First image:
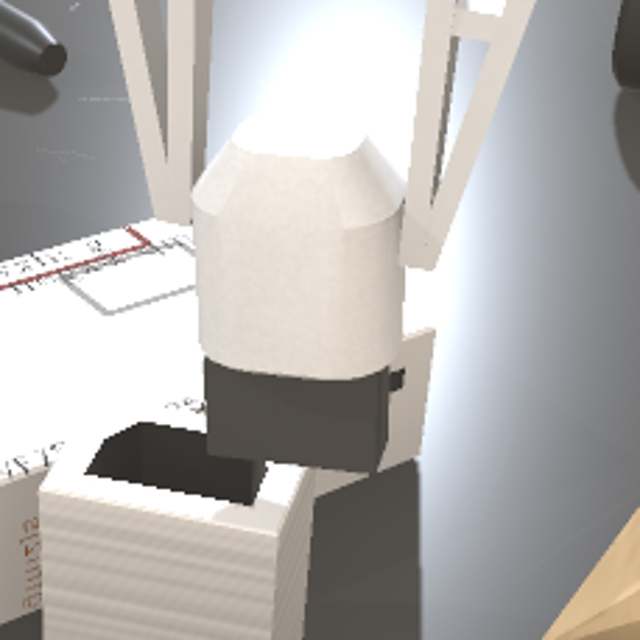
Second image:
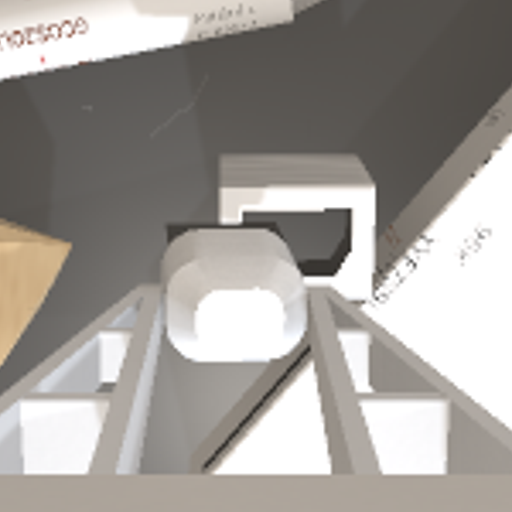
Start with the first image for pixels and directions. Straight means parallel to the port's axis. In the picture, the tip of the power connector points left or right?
right
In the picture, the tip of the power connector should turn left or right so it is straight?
left
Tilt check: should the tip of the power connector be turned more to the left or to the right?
left
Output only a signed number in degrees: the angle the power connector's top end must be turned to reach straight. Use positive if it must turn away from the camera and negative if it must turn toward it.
-2
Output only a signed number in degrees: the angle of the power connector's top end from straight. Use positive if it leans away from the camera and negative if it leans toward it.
2
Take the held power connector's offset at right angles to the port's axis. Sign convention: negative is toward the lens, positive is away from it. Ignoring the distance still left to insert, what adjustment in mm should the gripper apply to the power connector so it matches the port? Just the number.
2
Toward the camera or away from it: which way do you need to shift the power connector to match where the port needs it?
Away
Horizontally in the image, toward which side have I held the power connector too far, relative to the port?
The right.
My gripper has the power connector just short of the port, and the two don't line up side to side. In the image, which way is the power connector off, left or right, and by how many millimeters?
Right, 14 mm
